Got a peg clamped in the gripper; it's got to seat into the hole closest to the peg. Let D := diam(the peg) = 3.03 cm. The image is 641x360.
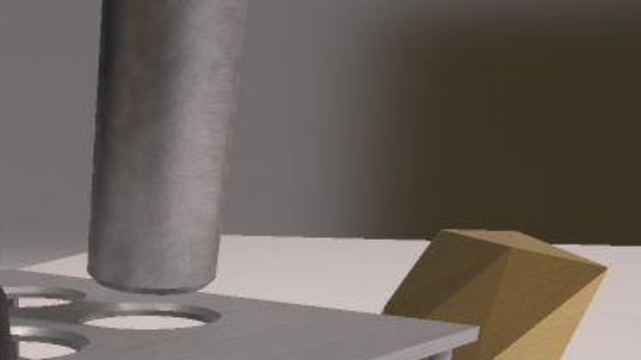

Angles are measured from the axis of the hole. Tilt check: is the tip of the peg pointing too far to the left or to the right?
left

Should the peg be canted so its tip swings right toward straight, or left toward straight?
Right

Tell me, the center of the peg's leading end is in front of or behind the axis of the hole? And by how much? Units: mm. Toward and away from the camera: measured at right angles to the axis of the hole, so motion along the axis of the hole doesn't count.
Unclear from this view: somewhere between 14.0 mm in front and 4.0 mm in front. A closer look or another angle would help.

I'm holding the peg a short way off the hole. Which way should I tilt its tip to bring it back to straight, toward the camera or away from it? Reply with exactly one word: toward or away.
toward

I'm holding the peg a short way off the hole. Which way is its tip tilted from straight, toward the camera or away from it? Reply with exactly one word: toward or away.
away

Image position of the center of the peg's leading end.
(150, 280)

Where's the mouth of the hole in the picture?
(144, 315)

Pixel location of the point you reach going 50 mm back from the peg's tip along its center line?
(169, 52)

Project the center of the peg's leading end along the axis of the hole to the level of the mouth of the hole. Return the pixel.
(148, 319)

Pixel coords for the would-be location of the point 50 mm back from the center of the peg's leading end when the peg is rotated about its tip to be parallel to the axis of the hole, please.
(156, 52)
